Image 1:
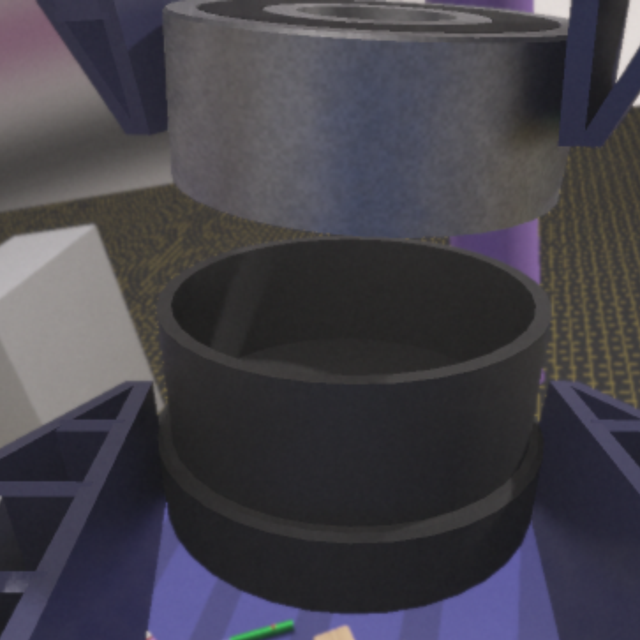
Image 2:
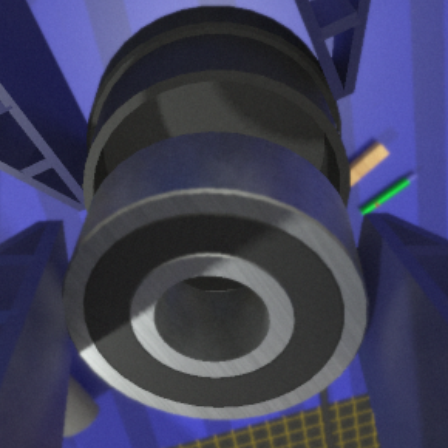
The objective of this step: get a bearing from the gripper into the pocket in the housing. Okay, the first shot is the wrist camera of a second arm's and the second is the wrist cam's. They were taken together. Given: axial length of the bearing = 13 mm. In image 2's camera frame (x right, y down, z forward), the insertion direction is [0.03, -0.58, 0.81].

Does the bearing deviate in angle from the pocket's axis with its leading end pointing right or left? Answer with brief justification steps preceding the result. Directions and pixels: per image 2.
Leading end at [215, 253]
10 mm back along its center line: [212, 302]
If it were straight, that would be at [218, 303]
The difference has a component of 5.5 px left
At about 8.35 px/mm, that's 5.5 / 8.35 = 0.7 mm
Its rear end leans asin(0.7 / 10) = 4° that way, so its leading end points right
So: Right
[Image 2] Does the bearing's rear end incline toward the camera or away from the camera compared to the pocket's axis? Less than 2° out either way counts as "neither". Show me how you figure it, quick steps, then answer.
If it were straight, the bearing would be seen about 37° from end-on
It's seen about 37° from end-on
Its rear end leans 37 - 37 = 0°
So: neither
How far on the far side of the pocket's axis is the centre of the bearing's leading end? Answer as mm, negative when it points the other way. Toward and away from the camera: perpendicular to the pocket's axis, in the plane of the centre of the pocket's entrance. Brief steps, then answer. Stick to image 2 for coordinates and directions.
Image 2: leading end at [215, 253], pocket at [215, 197]
Image 1: leading end at [362, 173], pocket at [350, 293]
Let g be the gap along the axis, d the offset away from image 2's camera, and s the offset to the right in image 2
s ≈ -0.4 mm
In image 2 it looks 7.4 mm out along the axis: 0.54 g + 0.84 d = 7.4
In image 1 it looks 11.1 mm out along the axis: 0.93 g + 0.34 d + 0.12 s = 11.1
Solving: g = 11.5 mm, d = 1.4 mm
So: 1.4
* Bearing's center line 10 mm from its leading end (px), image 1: [372, 55]
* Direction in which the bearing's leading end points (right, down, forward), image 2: [0.10, -0.57, 0.82]
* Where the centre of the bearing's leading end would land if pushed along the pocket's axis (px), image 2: [213, 206]
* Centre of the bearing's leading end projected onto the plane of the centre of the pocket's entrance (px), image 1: [359, 288]
